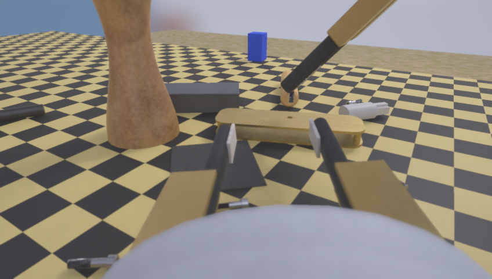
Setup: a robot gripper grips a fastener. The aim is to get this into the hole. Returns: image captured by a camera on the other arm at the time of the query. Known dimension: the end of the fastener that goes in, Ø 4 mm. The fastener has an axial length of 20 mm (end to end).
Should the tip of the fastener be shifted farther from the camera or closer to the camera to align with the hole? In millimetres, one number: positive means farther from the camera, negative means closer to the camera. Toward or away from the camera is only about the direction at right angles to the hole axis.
0.5

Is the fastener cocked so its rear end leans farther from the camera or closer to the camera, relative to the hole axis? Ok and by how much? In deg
Hard to tell from this view: probably between 14° closer and 38° farther. A closer look or another angle would help.
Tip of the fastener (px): (291, 102)
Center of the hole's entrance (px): (289, 117)
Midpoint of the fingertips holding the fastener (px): (289, 85)
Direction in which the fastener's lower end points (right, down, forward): [0.01, 0.89, 0.46]
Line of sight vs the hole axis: 68°
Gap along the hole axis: 13.3 mm
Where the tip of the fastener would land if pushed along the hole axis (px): (290, 117)
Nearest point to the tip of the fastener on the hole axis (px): (290, 101)
